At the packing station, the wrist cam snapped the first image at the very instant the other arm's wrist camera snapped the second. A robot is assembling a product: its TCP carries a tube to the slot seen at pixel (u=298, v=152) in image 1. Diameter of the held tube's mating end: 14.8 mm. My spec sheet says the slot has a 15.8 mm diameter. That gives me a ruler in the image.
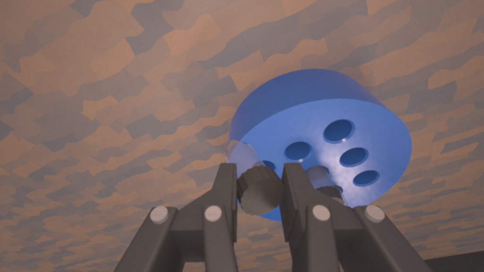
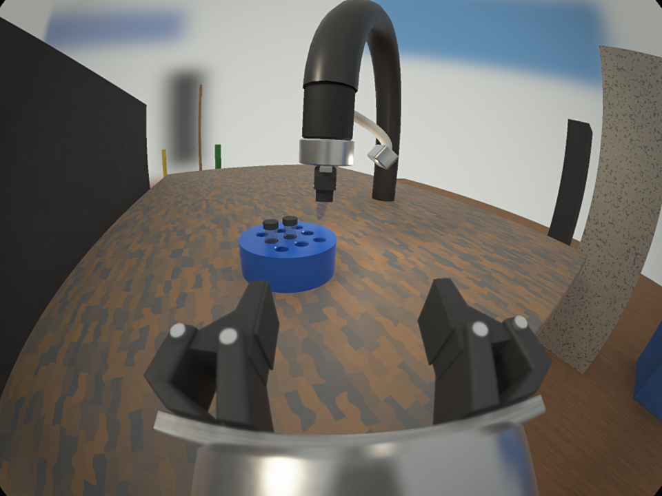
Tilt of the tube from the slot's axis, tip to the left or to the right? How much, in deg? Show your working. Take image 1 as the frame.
Tip at x=232, y=142
30 mm back along its center line: x=251, y=175
If it were straight, that would be at x=230, y=186
The difference has a component of 22.2 px to the right
At about 2.26 px/mm, that's 22.2 / 2.26 = 9.8 mm
Its back end leans asin(9.8 / 30) = 19° that way, so its tip points to the left
Answer: Left, 19°
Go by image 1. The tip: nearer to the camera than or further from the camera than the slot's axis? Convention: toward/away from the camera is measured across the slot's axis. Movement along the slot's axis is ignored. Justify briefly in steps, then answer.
Image 1: tip at x=232, y=142, slot at x=298, y=152
Image 2: tip at x=318, y=219, slot at x=307, y=232
Let g be the gap along the axis, d the offset away from image 1's camera, and s the offset to the right in image 1
s ≈ -37.0 mm
In image 1 it looks -15.2 mm out along the axis: 0.71 g + 0.69 d + 0.14 s = -15.2
In image 2 it looks 15.9 mm across the axis (right is positive): -0.99 d + 0.13 s = 15.9
Solving: g = 6.2 mm, d = -20.9 mm
Answer: Nearer
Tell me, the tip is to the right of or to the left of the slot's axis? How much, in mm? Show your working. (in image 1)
Tip at x=232, y=142, slot at x=298, y=152
Gap along the axis ≈ 6.3 mm
Pushed straight in, it lands at x=233, y=135
Its miss has a component of 61.5 px to the left
Scale that way ≈ 1.66 px/mm
Offset = 61.5 / 1.66 = 37.0 mm
Answer: Left, 37.0 mm
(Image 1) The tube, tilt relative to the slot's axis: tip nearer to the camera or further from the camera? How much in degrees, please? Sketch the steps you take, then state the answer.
If it were straight, the tube would be seen about 40° from end-on
It's seen about 32° from end-on
Its back end leans 40 - 32 = 8° nearer to the camera, so its tip points further from the camera
Answer: Further, 8°
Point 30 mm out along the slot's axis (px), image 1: x=311, y=192
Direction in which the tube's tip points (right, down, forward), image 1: [-0.30, -0.44, 0.85]
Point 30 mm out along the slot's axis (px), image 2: x=308, y=210
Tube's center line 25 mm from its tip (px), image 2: x=322, y=205
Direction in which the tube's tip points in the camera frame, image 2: [-0.23, 0.73, 0.64]
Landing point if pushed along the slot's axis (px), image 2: x=318, y=223
